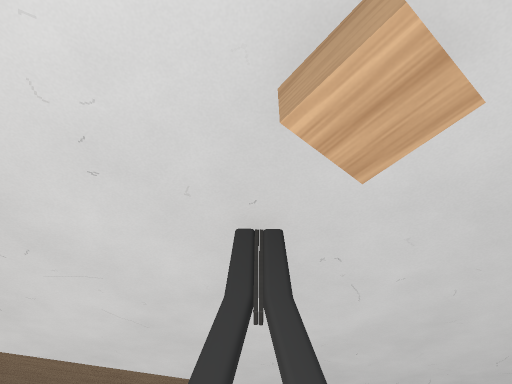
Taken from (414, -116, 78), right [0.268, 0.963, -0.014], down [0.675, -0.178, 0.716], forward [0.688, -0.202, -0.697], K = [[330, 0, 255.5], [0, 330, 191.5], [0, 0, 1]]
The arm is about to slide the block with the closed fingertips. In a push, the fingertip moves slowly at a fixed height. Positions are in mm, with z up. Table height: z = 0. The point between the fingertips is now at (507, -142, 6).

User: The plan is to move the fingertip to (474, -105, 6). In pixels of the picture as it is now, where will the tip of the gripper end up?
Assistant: (357, 144)

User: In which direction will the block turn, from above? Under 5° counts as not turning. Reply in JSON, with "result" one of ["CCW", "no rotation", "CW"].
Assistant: {"result": "CCW"}

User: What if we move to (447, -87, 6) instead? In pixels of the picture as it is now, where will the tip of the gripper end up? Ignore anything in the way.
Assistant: (441, 22)

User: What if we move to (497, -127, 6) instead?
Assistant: (294, 211)
